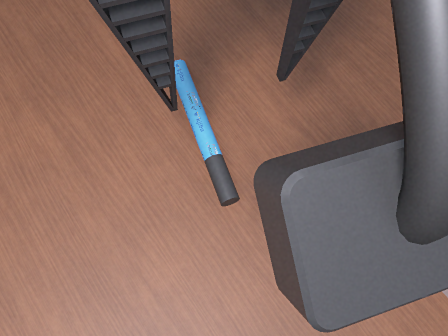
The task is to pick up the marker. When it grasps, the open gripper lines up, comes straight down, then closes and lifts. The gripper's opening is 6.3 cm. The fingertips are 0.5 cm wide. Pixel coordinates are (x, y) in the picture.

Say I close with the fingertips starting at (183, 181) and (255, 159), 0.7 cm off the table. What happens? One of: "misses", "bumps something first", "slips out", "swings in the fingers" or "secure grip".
secure grip
